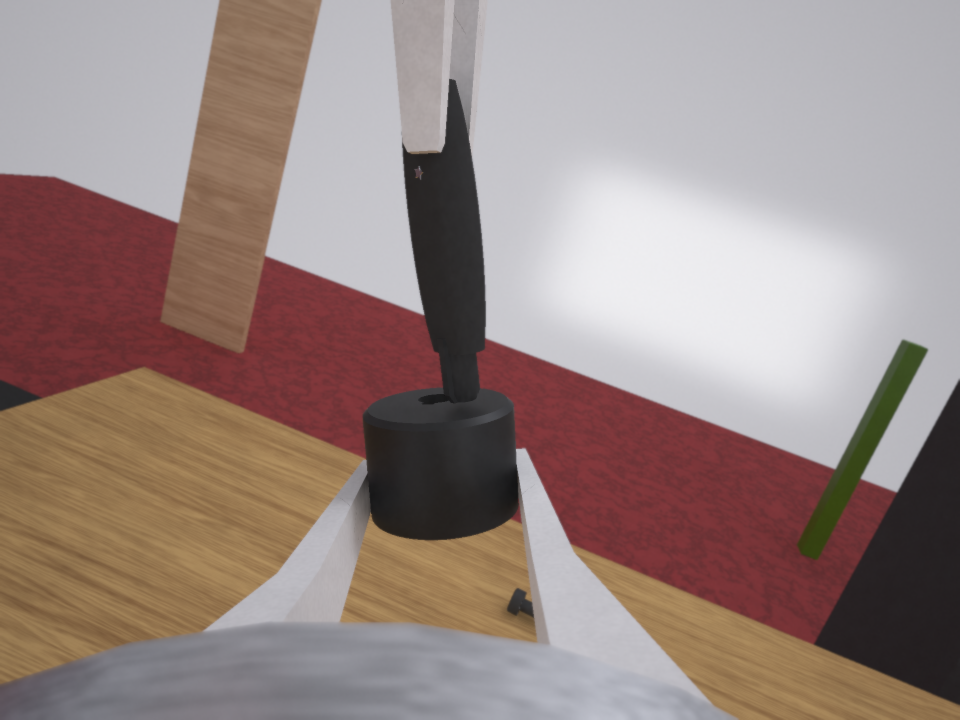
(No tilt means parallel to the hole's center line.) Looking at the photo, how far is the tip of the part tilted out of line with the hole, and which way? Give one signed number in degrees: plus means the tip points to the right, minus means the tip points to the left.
3°
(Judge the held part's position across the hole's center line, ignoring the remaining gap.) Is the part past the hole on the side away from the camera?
No
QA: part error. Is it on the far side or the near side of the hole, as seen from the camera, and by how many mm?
Near side, 8 mm
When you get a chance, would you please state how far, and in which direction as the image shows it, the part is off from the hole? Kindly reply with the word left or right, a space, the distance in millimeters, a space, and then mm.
right 6 mm
